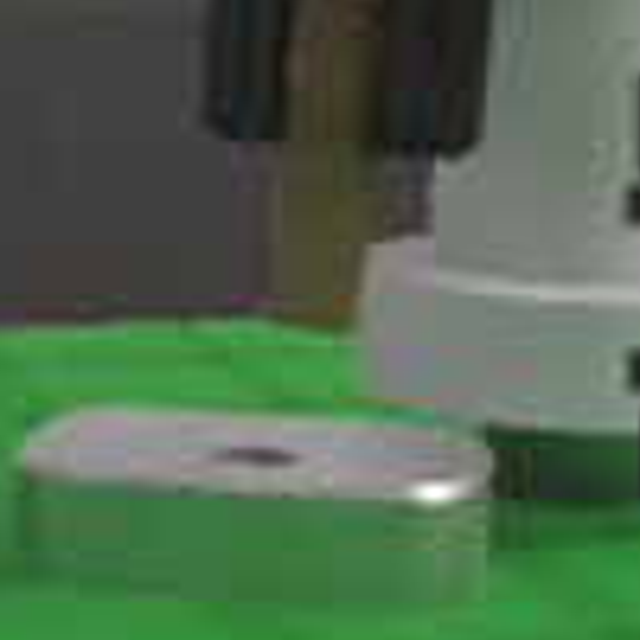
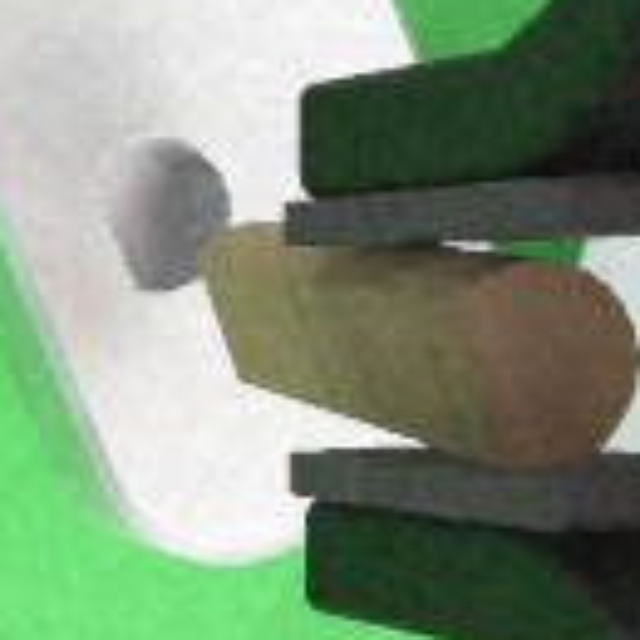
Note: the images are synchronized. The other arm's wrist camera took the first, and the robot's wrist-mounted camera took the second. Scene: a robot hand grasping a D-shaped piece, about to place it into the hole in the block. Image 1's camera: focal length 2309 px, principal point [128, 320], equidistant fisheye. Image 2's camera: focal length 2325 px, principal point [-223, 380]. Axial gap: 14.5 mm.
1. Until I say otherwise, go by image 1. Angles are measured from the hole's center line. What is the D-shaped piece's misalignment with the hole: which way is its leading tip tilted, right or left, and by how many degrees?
Left, 4.6 degrees

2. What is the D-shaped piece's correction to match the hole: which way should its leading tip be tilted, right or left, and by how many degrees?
Right, 4.6 degrees

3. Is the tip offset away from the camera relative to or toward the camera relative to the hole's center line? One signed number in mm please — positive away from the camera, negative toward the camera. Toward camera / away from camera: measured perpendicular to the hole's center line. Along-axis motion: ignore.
-1.8

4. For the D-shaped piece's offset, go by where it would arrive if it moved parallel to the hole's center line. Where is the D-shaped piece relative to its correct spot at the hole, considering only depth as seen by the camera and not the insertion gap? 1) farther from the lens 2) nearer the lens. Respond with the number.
2

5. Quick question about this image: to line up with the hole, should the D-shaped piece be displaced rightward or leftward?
It should be displaced leftward.

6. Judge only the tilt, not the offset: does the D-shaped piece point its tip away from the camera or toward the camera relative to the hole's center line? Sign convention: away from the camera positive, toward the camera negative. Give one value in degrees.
2.2

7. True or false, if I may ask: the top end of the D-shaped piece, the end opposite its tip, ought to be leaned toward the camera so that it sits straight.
False
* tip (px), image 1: [312, 325]
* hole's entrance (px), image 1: [253, 457]
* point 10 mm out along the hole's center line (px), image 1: [255, 364]
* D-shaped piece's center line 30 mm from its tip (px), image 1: [343, 35]
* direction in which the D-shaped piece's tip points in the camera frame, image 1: [-0.09, 0.97, 0.22]
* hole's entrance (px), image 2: [156, 214]
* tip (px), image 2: [258, 302]
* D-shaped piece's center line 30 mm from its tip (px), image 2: [495, 358]
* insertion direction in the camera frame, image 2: [-0.16, -0.03, 0.99]
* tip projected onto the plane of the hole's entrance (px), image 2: [179, 303]
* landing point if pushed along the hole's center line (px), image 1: [308, 463]
